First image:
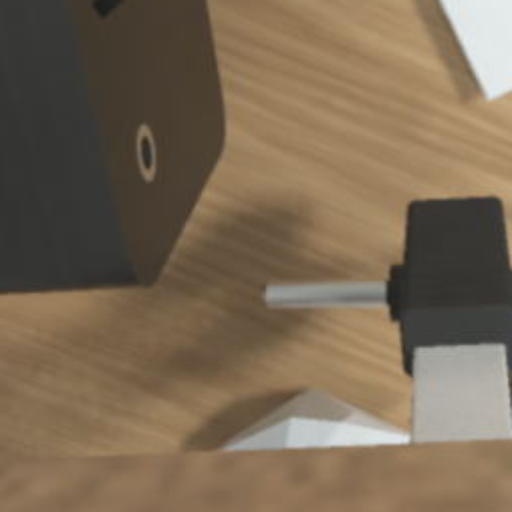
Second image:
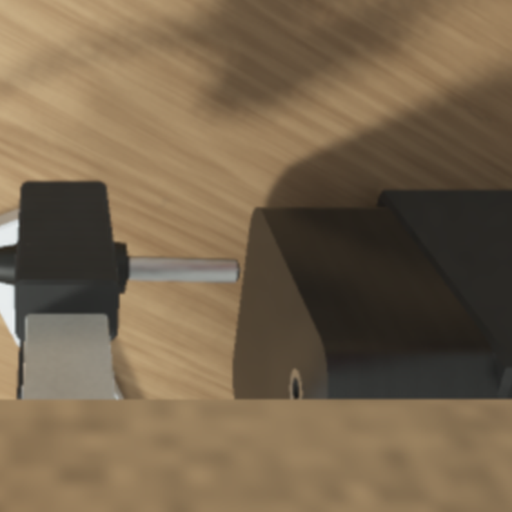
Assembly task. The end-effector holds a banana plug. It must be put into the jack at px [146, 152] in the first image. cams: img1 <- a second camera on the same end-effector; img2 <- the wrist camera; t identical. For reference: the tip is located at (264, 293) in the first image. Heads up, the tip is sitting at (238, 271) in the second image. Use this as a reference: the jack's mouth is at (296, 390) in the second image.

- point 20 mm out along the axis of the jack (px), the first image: (299, 145)
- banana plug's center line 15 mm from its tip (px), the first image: (369, 293)
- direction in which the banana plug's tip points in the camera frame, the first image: [-1.00, 0.01, 0.02]
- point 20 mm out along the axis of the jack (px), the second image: (178, 390)
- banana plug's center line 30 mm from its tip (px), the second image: (48, 265)
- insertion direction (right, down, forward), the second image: [1.00, 0.00, 0.00]
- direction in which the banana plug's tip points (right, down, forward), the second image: [1.00, 0.03, 0.03]
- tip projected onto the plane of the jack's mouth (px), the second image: (313, 271)
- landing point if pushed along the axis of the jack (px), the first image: (180, 297)

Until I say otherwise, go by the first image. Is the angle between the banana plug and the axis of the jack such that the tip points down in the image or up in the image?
up

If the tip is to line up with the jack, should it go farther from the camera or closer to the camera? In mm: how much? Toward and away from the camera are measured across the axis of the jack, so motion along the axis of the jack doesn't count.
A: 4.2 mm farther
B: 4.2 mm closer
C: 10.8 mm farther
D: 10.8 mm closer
D

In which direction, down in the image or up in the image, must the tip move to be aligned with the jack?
up

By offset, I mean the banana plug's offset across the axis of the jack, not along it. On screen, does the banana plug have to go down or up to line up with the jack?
Up

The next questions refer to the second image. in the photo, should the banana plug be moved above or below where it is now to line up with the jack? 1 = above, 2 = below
2

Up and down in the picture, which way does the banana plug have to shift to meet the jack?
Down

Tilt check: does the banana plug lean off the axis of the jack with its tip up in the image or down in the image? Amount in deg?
down, 1 degree
